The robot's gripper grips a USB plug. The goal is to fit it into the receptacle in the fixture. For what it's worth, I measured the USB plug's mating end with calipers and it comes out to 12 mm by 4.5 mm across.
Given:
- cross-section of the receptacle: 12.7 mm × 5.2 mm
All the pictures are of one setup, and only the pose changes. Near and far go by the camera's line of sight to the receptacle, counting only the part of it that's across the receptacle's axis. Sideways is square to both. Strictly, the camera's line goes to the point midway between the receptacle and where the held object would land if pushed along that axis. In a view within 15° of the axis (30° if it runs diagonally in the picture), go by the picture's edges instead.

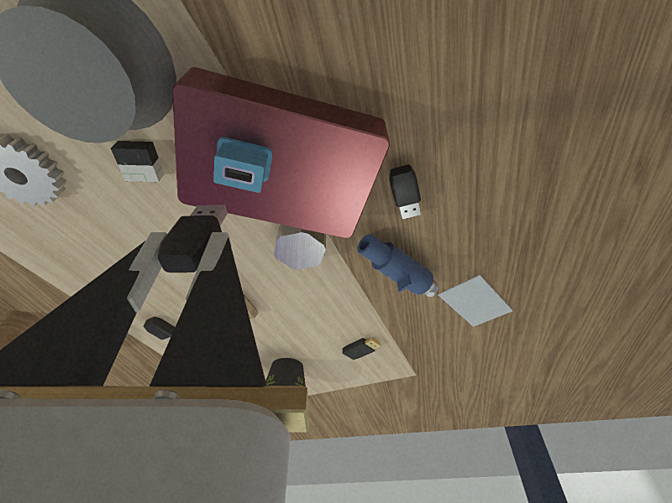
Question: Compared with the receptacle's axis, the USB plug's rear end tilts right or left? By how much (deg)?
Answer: Left, 6°
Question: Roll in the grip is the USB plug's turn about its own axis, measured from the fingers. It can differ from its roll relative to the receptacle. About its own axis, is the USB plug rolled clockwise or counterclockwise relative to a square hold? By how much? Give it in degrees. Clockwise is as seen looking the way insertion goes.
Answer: Counterclockwise, 4°
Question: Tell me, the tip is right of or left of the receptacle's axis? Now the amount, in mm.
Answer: Left, 4.5 mm
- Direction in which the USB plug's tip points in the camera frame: [0.08, -0.62, 0.78]
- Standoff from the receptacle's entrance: 28.3 mm

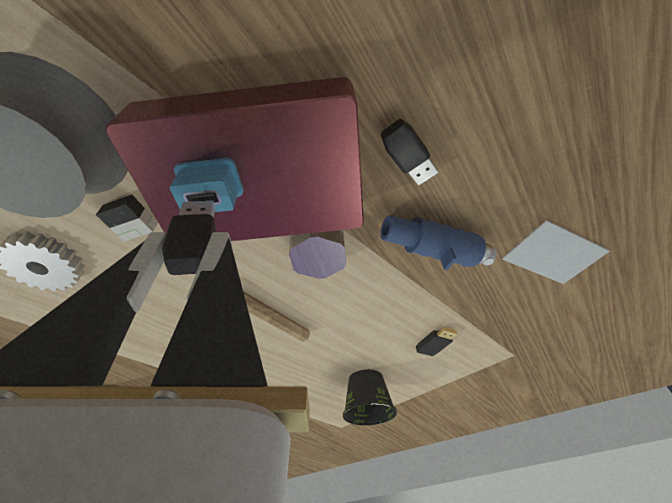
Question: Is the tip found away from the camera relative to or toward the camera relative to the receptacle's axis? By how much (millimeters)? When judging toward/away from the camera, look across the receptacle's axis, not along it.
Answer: Toward, 0.1 mm
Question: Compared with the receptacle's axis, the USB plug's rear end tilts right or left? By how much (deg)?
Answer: Right, 5°
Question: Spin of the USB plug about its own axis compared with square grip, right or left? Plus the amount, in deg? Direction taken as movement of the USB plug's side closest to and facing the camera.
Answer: Right, 3°
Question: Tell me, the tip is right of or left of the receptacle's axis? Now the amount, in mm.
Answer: Left, 0.2 mm
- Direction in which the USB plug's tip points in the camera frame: [-0.13, -0.69, 0.71]
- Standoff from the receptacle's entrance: 4.9 mm

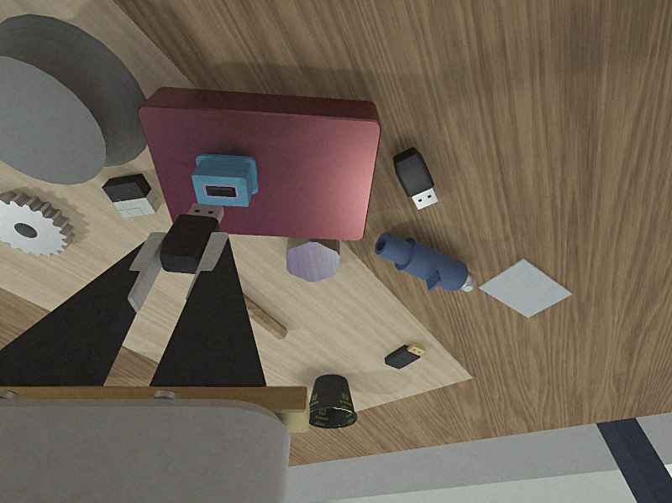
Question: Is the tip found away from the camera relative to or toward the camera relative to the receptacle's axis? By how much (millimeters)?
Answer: Away, 1.6 mm
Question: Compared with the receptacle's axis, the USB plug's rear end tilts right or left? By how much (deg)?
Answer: Left, 2°
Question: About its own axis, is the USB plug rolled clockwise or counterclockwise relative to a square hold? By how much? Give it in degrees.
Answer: Clockwise, 6°
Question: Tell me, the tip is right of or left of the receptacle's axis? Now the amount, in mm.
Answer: Left, 1.7 mm
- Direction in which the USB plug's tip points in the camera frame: [0.01, -0.63, 0.78]
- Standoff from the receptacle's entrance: 11.8 mm

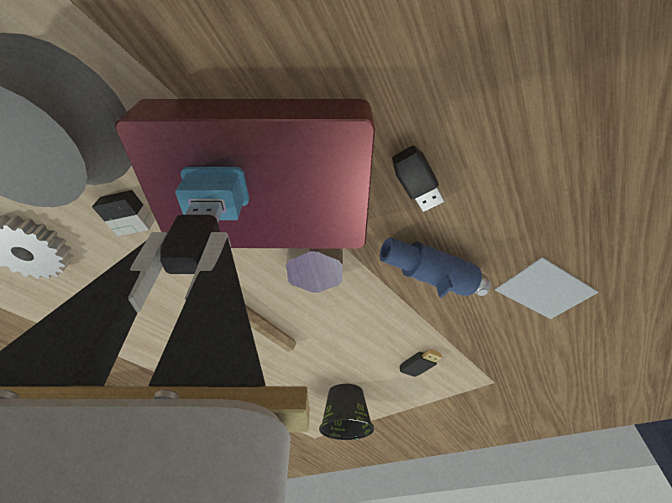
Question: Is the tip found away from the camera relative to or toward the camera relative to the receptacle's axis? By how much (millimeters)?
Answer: 0.0 mm
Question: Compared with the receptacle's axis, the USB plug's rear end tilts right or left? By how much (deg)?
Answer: 0°
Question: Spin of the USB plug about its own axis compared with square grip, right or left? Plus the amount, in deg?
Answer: 0°
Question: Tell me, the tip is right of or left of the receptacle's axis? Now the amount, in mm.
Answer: 0.0 mm
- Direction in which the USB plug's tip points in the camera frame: [0.00, -0.68, 0.74]
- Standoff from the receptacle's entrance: 0.2 mm

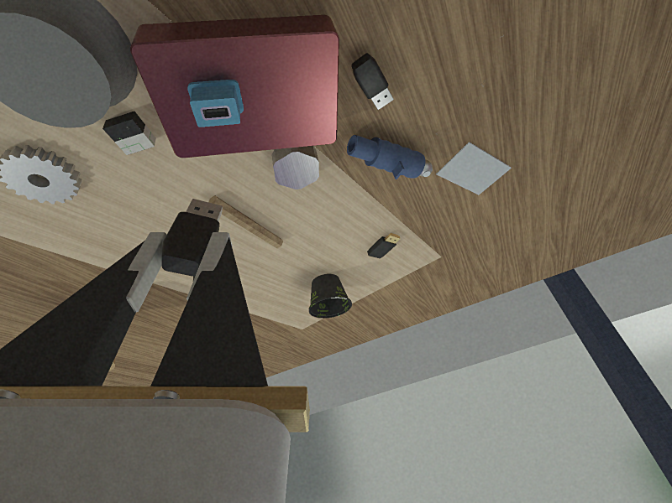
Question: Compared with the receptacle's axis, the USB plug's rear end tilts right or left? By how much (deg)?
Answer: Left, 13°
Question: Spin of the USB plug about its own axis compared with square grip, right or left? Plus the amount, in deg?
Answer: Right, 18°
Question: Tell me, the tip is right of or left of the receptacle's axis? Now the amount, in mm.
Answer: Left, 1.6 mm
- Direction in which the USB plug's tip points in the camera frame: [0.00, -0.68, 0.74]
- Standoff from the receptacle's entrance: 67.6 mm

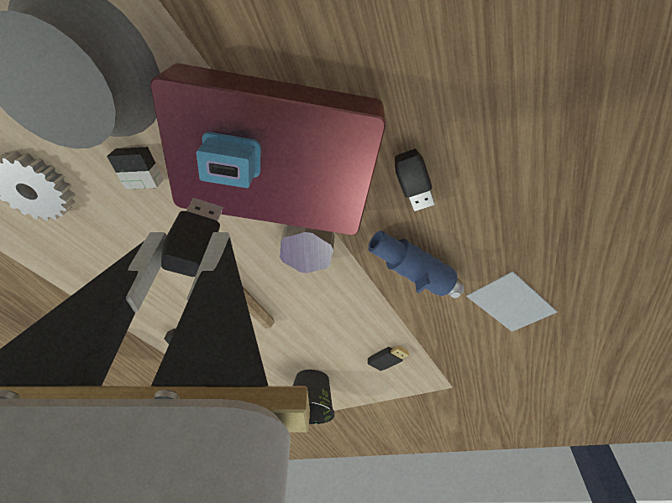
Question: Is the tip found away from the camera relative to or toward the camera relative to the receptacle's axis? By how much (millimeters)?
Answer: Away, 4.6 mm
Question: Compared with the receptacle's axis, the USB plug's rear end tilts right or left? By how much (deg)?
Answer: Right, 3°
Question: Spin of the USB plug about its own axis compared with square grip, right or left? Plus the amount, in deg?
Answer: Right, 23°
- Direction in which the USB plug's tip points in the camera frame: [0.00, -0.68, 0.74]
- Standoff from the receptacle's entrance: 21.0 mm

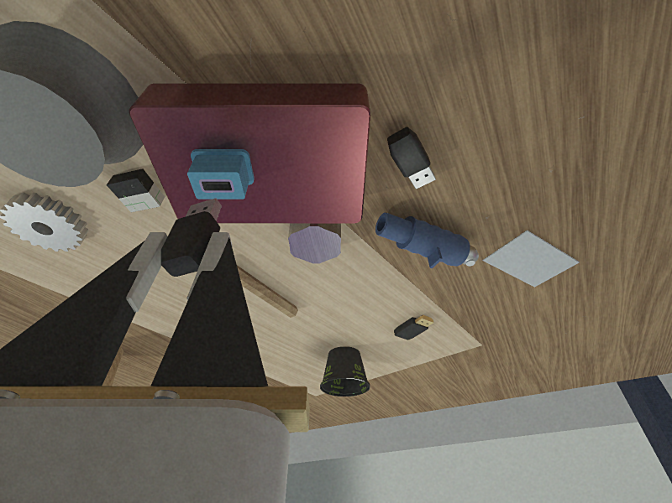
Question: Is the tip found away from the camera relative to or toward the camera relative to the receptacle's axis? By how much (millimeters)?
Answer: Toward, 2.6 mm
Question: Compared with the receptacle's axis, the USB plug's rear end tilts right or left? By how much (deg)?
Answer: Left, 1°
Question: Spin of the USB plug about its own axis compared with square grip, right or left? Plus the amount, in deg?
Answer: Left, 18°
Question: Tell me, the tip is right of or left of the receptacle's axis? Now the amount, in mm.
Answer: Left, 1.3 mm
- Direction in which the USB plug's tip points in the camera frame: [-0.02, -0.68, 0.73]
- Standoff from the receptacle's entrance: 16.6 mm

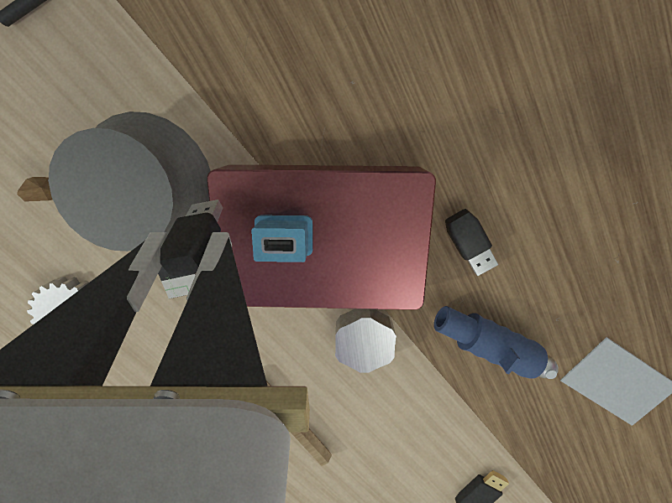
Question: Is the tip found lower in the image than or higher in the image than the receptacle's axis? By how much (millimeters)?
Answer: Higher, 17.3 mm
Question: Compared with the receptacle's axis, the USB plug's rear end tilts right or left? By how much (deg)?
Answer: Right, 1°
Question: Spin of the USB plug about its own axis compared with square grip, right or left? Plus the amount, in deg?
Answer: Left, 12°
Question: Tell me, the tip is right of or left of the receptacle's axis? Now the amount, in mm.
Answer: Left, 28.3 mm
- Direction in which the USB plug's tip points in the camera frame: [0.00, -0.68, 0.74]
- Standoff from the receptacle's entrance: 1.3 mm
